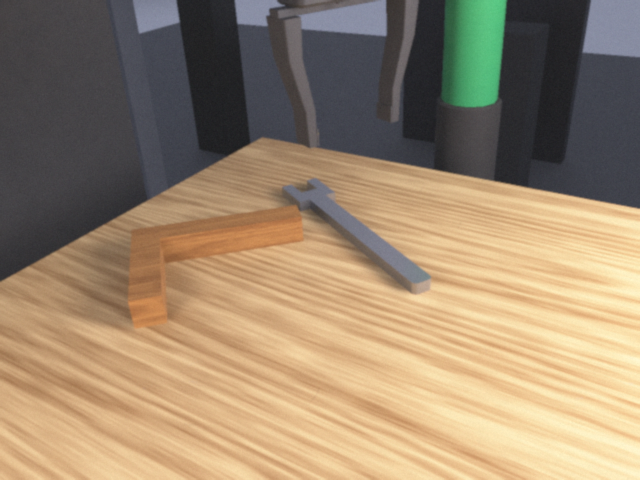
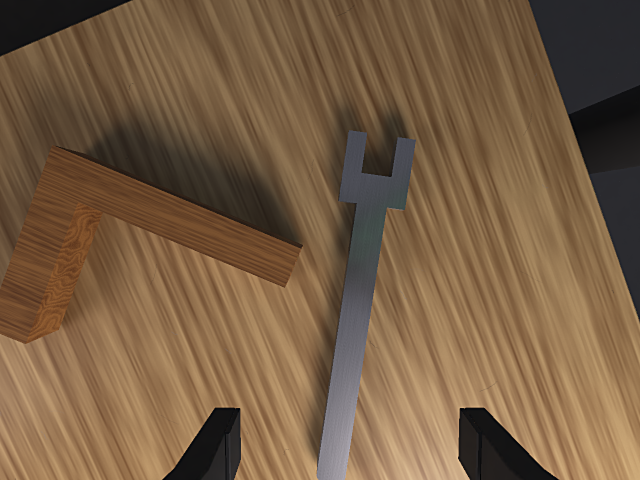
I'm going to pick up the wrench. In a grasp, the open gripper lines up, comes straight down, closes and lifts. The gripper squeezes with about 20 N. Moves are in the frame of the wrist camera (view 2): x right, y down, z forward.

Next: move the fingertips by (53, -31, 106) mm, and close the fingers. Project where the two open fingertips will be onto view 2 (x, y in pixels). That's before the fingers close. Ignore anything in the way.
(357, 296) and (474, 296)

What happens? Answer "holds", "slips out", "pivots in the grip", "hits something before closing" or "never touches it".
hits something before closing
